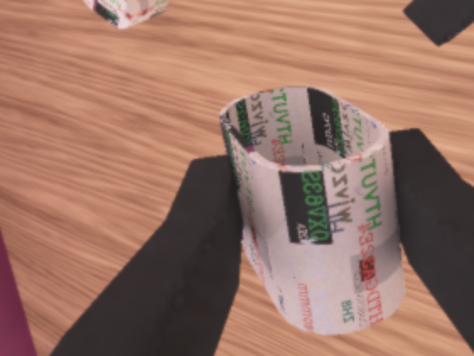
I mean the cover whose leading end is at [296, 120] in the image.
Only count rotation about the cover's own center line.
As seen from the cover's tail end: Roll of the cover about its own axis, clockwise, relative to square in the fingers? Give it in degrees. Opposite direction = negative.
19

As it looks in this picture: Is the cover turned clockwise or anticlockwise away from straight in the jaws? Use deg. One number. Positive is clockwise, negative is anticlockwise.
-19

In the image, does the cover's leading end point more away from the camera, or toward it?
Toward
